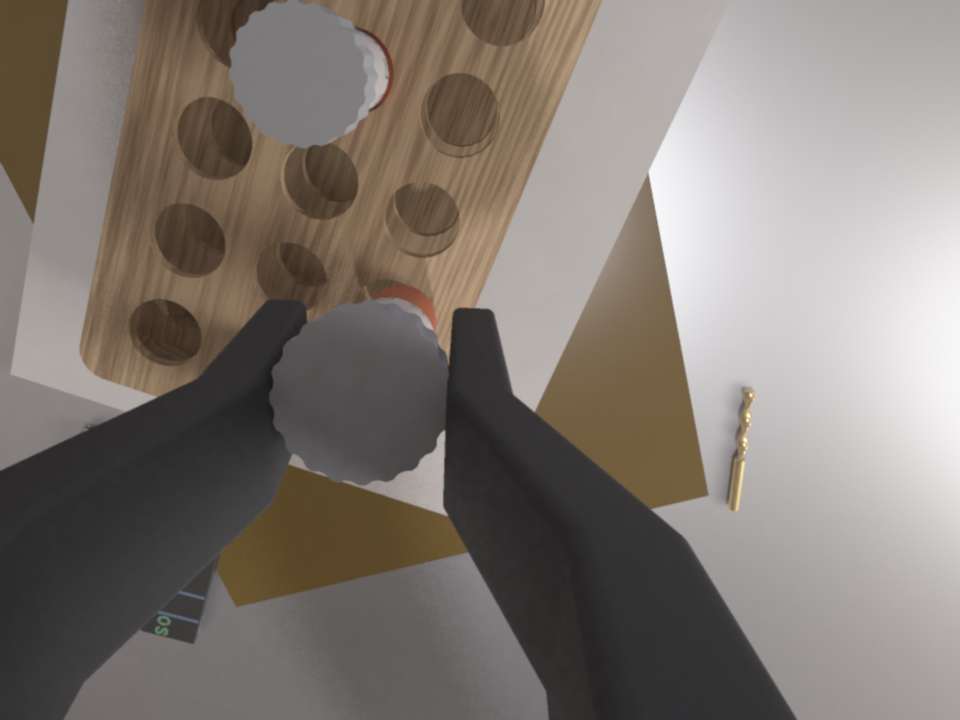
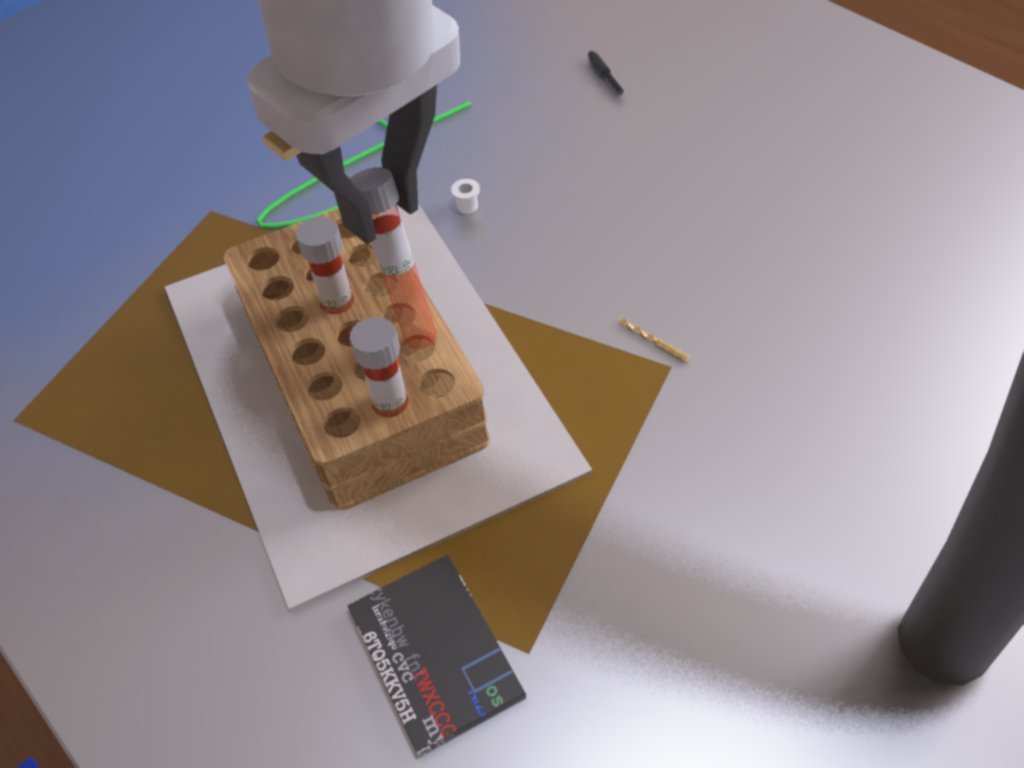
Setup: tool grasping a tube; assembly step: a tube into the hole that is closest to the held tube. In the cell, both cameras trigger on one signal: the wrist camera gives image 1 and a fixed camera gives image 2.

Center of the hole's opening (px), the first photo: (387, 314)
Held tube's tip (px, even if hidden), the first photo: (401, 318)
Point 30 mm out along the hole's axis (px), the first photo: (374, 352)
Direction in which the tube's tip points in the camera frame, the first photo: [-0.06, -0.15, 0.99]
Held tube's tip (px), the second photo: (421, 339)
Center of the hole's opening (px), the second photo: (417, 348)
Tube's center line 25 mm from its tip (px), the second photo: (411, 307)
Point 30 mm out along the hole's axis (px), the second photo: (410, 316)
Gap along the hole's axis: 4.1 mm
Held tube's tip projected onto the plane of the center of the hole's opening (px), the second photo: (422, 343)
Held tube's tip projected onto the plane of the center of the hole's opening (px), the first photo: (403, 314)

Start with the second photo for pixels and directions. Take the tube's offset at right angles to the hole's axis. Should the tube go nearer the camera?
Yes

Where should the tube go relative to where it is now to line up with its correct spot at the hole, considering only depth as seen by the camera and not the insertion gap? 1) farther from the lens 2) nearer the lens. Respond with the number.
2

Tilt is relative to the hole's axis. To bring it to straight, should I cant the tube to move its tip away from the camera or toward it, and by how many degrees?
Tip away from the camera, 13°

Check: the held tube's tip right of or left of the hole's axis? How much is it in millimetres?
3.7 mm right

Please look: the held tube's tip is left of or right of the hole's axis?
Right

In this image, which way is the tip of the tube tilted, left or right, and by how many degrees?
Right, 6 degrees

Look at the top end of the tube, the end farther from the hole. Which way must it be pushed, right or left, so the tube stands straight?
Right

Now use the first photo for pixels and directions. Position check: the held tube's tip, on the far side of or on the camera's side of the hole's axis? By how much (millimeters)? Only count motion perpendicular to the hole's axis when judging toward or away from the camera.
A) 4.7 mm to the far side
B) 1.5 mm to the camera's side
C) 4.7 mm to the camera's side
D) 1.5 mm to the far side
B
